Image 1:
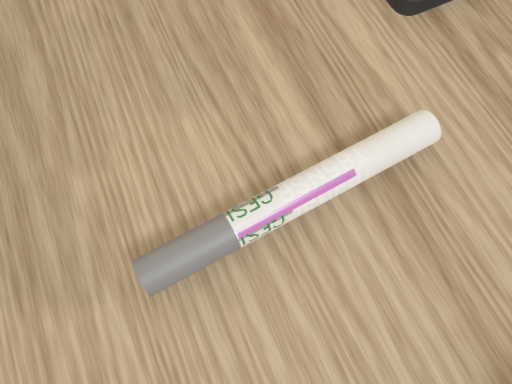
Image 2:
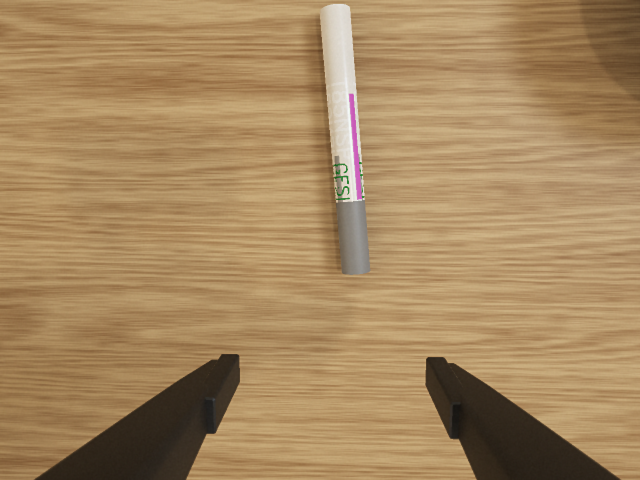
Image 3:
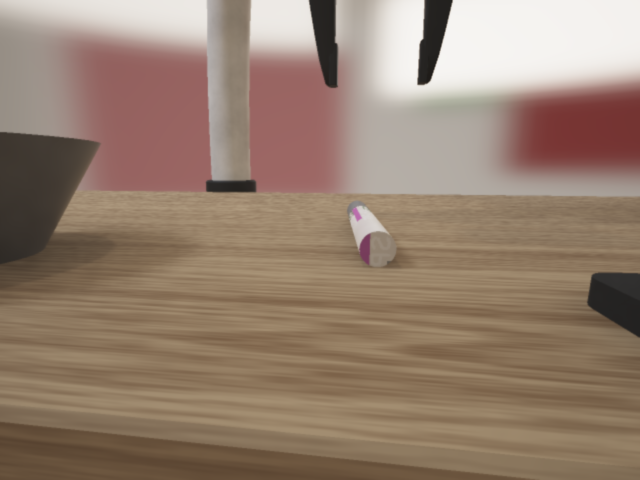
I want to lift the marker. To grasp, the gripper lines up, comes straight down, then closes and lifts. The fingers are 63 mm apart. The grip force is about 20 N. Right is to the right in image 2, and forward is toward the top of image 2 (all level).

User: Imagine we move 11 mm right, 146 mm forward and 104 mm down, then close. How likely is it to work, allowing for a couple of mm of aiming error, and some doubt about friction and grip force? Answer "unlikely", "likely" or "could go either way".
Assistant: likely

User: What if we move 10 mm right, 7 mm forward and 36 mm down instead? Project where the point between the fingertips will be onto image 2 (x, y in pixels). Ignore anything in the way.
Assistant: (356, 317)

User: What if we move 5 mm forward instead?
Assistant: (332, 356)

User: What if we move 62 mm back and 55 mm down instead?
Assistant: (331, 442)

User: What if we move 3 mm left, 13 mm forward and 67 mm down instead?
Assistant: (327, 286)
